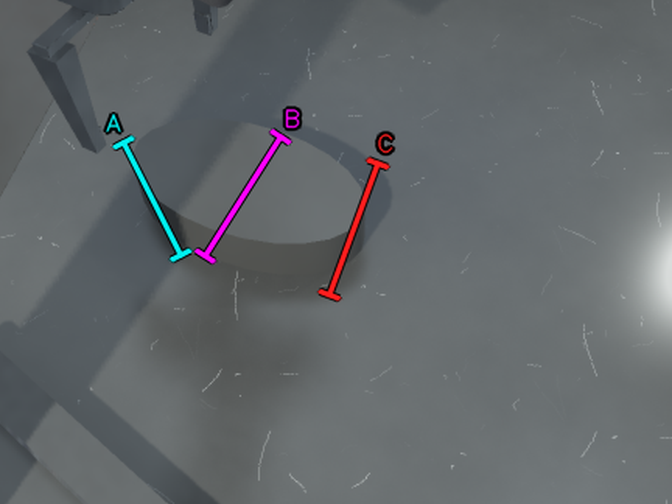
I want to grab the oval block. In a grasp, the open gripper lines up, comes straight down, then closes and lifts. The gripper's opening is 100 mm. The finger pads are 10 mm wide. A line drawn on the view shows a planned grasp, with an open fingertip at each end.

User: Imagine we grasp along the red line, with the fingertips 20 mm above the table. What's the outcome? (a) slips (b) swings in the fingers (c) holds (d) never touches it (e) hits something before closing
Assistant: a
